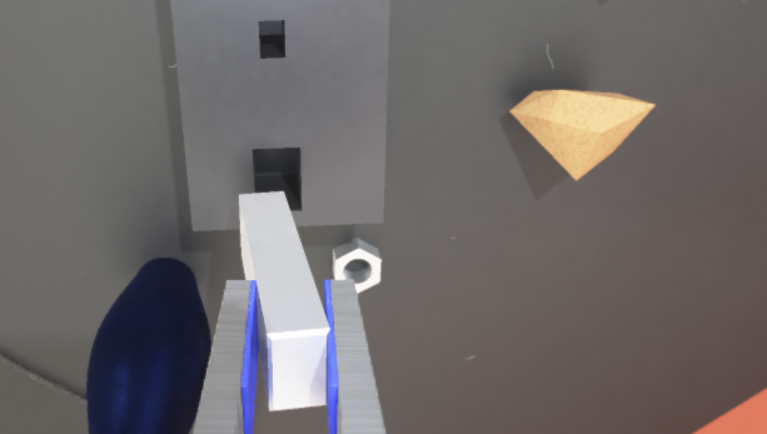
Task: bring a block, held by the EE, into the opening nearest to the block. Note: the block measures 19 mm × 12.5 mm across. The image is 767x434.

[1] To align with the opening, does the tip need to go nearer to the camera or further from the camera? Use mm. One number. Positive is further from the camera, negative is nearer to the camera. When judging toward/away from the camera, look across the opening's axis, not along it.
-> -6.2
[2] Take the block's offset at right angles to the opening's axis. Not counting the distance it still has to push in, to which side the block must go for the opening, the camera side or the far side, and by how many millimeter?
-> To the camera side, 6.2 mm.
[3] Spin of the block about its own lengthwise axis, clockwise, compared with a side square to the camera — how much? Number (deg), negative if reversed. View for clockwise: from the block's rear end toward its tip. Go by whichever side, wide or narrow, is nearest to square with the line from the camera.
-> 11
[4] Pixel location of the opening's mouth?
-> [277, 180]
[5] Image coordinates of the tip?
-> [262, 222]
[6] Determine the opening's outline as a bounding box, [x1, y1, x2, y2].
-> [252, 147, 302, 212]
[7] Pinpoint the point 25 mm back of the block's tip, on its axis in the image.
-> [272, 265]
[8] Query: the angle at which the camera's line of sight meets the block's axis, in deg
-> 27
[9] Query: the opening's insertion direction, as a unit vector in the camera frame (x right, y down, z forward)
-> [-0.05, -0.44, 0.90]
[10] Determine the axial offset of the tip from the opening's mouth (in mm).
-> 14.6
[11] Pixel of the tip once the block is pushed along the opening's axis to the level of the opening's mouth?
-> [261, 200]
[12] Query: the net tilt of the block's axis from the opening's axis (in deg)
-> 6
